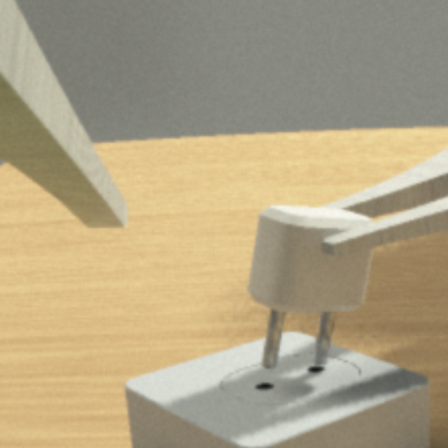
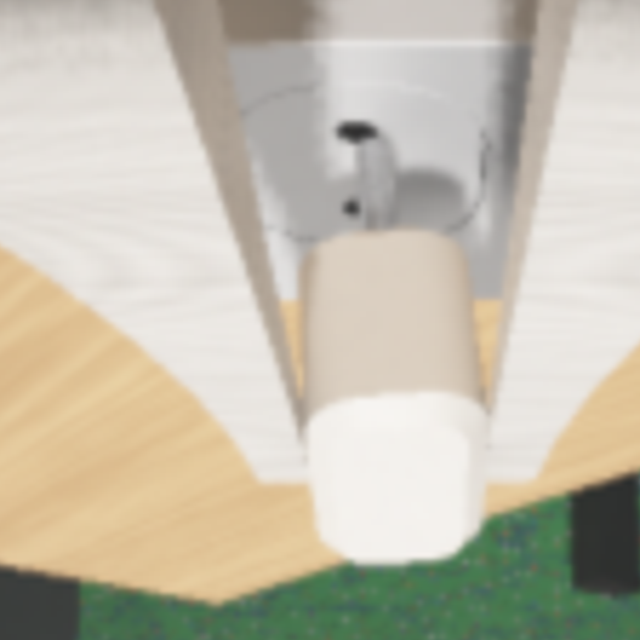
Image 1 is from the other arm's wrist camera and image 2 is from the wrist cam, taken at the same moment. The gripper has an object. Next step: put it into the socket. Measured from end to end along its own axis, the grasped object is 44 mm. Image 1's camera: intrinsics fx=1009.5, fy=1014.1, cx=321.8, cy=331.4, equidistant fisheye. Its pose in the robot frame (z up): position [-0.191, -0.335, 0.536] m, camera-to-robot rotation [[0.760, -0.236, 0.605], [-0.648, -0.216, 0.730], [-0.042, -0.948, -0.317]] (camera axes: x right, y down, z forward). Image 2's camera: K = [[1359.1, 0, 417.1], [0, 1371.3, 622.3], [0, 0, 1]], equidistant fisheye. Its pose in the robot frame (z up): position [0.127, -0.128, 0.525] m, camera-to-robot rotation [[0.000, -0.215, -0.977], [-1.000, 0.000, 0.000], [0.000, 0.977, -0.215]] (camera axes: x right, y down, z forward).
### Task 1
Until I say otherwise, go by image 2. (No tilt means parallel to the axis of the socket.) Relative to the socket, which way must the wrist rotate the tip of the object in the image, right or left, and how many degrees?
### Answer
Right, 4 degrees
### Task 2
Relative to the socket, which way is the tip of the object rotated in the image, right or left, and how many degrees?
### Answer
Left, 4 degrees
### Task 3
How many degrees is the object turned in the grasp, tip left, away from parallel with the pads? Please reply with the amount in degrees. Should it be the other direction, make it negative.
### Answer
+5
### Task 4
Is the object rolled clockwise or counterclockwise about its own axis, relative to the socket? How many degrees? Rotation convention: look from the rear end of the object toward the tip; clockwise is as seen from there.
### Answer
0 degrees
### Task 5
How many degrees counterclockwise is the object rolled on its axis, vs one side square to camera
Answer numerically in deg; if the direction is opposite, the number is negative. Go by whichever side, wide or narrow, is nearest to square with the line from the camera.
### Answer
-1
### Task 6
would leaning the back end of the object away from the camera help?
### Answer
yes
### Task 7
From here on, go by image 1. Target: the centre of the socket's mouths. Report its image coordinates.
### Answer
(290, 377)
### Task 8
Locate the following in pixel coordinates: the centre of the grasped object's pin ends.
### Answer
(294, 365)
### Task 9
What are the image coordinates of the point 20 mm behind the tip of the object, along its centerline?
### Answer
(306, 297)
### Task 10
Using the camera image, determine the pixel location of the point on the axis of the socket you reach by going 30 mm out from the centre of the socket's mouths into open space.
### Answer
(285, 276)
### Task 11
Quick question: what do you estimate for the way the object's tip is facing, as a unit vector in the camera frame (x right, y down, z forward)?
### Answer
[-0.17, 0.96, 0.24]
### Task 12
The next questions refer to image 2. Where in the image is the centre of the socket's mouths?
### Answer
(359, 171)
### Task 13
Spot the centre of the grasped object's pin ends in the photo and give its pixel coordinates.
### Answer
(375, 200)
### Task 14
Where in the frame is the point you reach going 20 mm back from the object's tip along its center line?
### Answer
(385, 324)
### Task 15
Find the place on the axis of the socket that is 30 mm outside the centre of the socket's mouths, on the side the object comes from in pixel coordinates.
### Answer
(355, 385)
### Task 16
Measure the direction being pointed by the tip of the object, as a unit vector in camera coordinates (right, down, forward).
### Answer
[-0.08, -0.91, 0.41]
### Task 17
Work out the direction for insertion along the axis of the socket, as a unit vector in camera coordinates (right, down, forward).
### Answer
[0.00, -0.98, 0.21]
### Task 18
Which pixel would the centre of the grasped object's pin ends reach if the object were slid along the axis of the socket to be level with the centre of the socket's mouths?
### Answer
(375, 171)
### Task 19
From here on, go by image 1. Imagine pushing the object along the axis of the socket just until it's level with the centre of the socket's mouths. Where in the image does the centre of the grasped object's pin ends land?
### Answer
(295, 379)
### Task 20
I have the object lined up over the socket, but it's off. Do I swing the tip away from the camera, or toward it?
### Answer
Away from the camera.
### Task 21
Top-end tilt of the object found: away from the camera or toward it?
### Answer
The top end is tilted 4° away from the camera.
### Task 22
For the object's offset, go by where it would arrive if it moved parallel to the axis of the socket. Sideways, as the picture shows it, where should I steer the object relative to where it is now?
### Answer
Further left
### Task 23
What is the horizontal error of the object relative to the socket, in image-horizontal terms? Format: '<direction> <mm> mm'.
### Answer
right 1.3 mm
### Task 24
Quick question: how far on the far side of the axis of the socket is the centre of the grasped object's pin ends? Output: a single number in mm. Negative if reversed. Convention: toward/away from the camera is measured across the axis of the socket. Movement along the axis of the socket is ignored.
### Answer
-1.6
